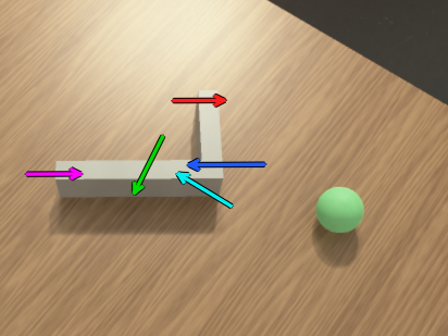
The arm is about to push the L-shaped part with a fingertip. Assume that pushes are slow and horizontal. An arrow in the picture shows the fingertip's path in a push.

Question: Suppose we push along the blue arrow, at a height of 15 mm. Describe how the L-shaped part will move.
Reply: It slides along with almost no turn.

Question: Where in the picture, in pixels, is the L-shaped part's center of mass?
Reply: [162, 164]

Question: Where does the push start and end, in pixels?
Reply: From [264, 164] to [189, 164]
